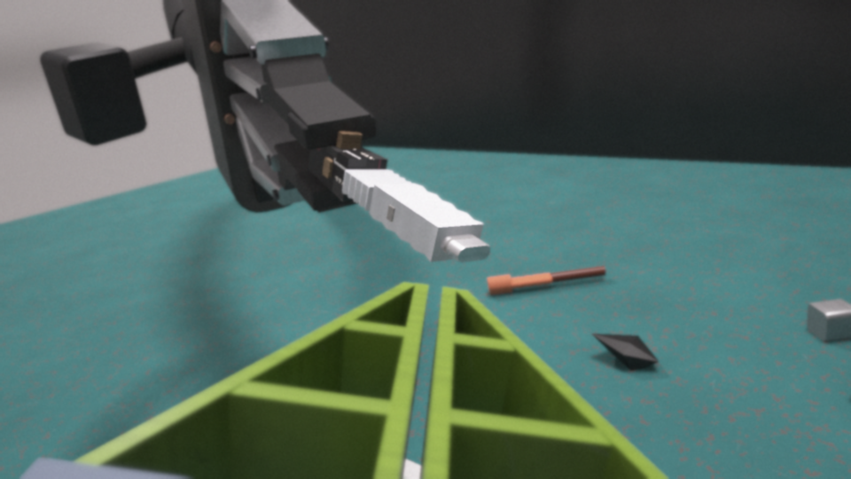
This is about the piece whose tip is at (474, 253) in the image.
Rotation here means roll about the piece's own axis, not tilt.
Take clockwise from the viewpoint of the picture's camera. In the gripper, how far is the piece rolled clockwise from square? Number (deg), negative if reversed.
15
